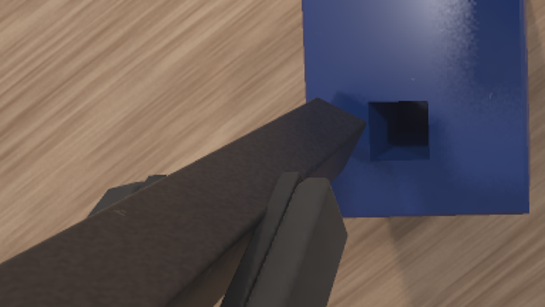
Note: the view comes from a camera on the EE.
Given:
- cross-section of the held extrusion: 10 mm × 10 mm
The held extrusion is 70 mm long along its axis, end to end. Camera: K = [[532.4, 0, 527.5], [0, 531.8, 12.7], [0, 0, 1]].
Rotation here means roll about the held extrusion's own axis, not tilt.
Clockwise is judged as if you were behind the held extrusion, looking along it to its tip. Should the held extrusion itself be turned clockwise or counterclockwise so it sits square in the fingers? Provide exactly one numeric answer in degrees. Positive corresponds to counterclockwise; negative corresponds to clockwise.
29

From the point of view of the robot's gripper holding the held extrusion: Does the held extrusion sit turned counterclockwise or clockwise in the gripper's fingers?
clockwise

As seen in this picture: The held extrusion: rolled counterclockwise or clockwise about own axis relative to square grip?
clockwise

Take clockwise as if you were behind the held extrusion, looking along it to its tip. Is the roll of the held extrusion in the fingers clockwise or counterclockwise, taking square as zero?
clockwise
